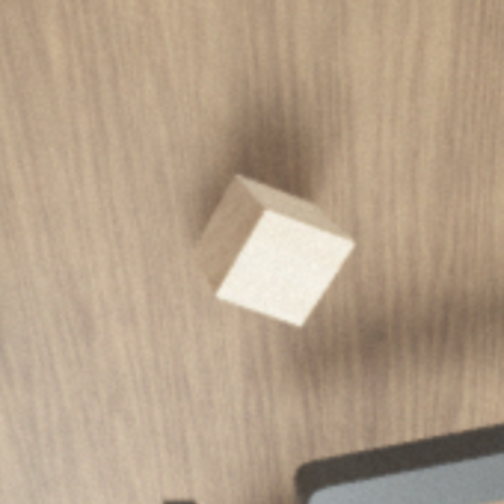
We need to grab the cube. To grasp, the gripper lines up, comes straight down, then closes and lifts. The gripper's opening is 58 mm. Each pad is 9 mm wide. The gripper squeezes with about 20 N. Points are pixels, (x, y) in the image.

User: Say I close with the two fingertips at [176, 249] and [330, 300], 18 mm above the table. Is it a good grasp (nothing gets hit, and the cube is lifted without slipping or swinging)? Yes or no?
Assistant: Yes
